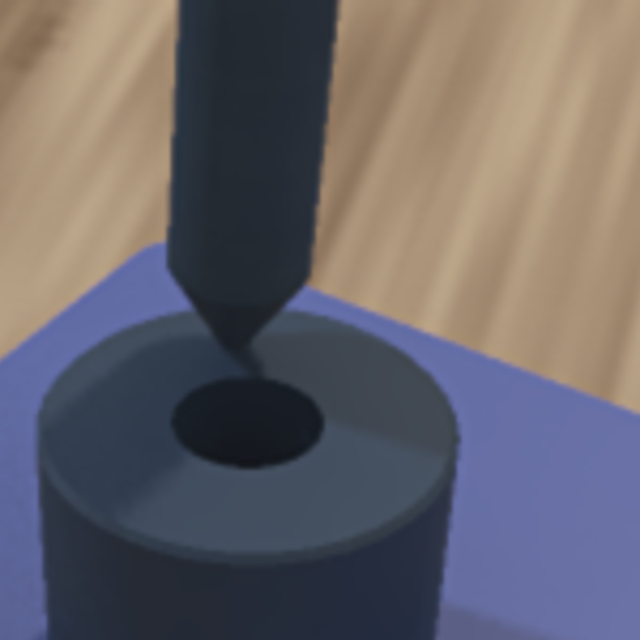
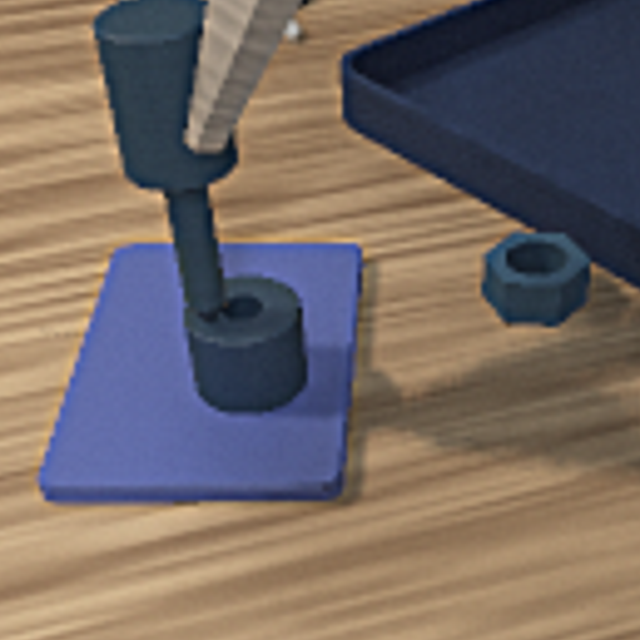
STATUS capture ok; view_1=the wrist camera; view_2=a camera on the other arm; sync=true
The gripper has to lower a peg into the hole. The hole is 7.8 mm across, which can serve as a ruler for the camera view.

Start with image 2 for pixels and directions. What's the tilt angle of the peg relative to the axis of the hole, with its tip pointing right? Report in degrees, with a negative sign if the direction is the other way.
1.0

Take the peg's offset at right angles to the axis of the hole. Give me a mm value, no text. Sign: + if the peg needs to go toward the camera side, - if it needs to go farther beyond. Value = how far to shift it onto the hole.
-3

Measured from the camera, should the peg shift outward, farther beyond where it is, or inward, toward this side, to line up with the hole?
Outward

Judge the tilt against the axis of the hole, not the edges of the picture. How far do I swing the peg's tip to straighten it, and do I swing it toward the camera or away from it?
2.4°, away from the camera

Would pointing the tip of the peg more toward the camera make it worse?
Yes
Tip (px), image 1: [233, 340]
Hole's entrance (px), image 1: [247, 421]
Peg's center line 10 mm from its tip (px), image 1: [246, 162]
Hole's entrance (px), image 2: [241, 307]
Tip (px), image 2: [209, 321]
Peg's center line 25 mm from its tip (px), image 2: [187, 197]
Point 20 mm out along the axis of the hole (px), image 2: [228, 212]
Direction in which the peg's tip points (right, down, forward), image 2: [0.05, 0.76, 0.65]
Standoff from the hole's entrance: 0 mm
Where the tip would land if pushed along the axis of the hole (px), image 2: [210, 322]
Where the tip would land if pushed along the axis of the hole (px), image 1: [233, 343]

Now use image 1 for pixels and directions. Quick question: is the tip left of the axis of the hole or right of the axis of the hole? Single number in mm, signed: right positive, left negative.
-1

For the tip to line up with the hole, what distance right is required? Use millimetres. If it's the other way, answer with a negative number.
1
